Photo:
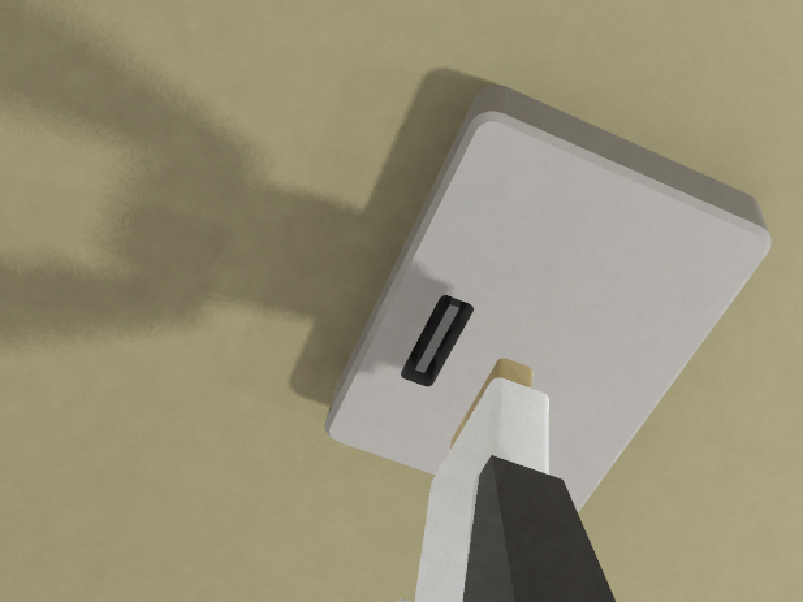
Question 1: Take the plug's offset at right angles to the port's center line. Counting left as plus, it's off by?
-10.7 mm
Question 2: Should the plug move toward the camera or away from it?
away
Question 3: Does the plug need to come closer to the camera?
No.
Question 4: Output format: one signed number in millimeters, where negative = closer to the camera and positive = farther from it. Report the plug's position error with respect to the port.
-2.0
